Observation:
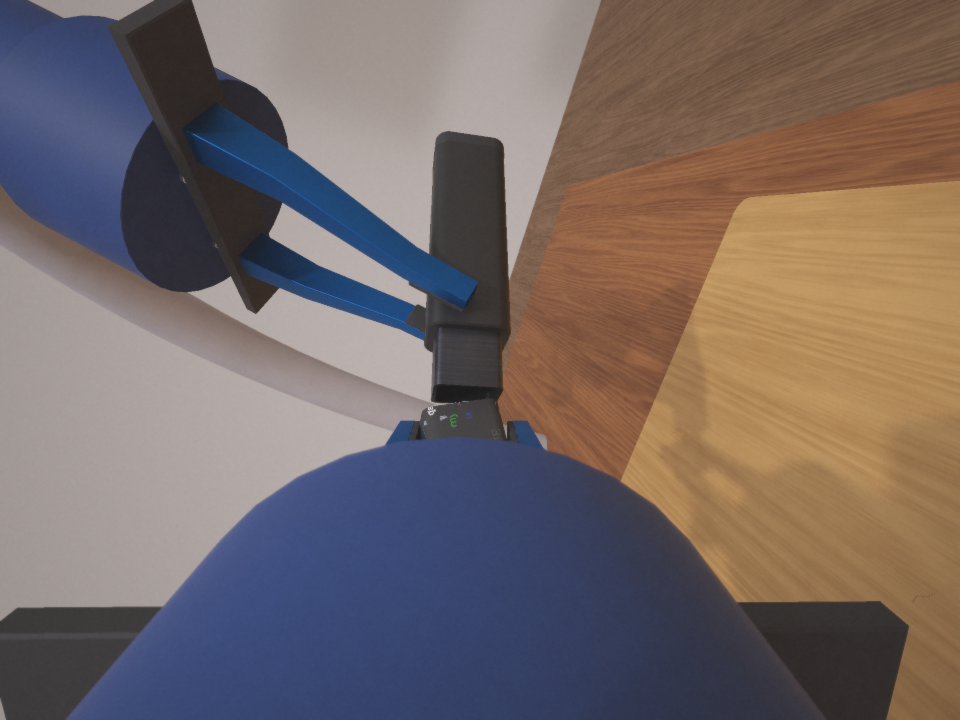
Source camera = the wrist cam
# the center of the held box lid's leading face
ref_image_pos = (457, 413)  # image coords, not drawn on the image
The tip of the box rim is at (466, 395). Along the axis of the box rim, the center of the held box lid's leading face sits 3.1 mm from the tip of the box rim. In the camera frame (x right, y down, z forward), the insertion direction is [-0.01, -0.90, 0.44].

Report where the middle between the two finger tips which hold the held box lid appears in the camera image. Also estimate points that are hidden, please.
(464, 432)
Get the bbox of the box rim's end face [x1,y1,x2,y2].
[430, 383, 504, 406]
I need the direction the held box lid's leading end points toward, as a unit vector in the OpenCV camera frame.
[-0.22, -0.87, 0.44]
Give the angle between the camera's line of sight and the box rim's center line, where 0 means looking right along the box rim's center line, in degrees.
68°
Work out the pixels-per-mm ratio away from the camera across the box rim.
1.1
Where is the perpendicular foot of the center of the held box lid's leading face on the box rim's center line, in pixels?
(466, 404)
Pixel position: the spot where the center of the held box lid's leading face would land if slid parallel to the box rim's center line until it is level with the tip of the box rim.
(457, 405)
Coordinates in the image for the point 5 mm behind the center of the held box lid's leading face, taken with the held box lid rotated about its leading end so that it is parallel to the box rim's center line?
(457, 426)
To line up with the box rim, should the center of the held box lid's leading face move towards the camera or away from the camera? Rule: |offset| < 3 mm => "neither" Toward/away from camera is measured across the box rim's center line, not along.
towards
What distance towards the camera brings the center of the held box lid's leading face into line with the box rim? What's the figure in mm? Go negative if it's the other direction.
9.2
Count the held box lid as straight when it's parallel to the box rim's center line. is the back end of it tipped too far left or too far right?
right
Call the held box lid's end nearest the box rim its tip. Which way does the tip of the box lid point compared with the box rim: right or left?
Left
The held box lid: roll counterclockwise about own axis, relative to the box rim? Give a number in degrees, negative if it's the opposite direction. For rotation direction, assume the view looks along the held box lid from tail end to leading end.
-1
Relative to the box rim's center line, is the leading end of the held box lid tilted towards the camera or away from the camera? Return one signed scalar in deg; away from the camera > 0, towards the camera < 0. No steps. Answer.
1
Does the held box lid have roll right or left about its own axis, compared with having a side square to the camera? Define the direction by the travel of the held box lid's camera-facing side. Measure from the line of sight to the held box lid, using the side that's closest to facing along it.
right
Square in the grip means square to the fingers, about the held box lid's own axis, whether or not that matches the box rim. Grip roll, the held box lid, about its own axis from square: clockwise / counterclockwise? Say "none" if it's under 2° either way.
clockwise
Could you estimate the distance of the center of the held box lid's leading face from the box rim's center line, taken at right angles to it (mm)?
9.6 mm
